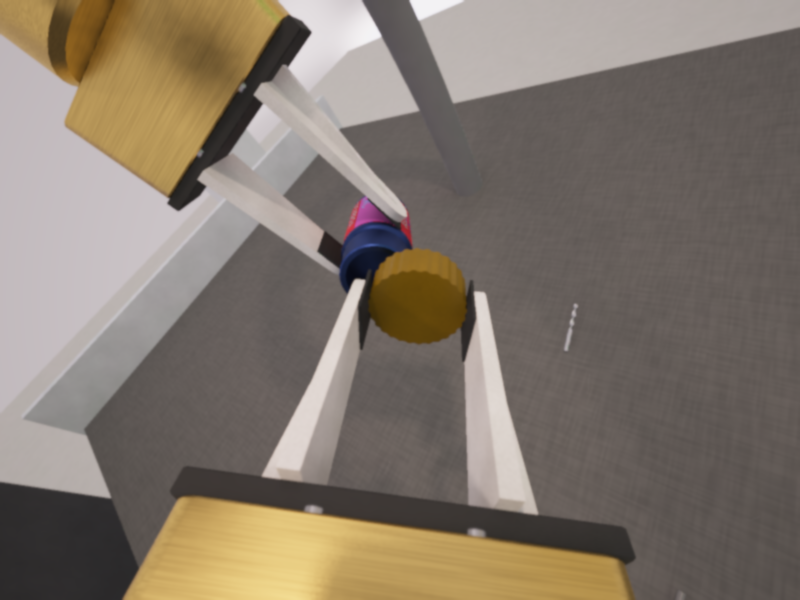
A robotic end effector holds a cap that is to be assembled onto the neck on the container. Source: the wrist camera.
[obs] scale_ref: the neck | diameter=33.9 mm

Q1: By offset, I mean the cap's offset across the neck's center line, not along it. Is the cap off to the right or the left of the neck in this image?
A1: The right

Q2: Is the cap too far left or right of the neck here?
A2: right

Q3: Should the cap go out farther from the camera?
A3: Yes

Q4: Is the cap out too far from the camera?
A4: No

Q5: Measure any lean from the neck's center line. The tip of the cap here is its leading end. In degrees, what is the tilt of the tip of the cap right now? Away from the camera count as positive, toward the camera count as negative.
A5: -6°

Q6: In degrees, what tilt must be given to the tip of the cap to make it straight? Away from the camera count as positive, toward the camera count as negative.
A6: +6°

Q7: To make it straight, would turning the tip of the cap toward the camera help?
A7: No

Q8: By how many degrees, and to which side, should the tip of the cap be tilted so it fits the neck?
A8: 7° to the left

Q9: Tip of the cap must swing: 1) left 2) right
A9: 1
